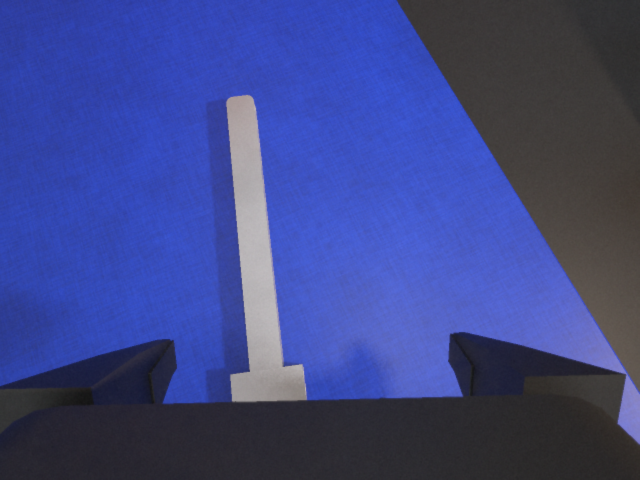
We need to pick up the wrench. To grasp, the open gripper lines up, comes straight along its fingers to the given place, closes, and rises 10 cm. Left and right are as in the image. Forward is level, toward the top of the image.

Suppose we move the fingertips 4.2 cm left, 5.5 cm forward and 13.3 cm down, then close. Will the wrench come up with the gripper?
Yes

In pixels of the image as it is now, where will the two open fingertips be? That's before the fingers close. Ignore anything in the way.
(187, 274) and (328, 271)

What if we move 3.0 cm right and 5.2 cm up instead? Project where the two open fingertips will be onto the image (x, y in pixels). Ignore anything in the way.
(227, 353) and (634, 343)
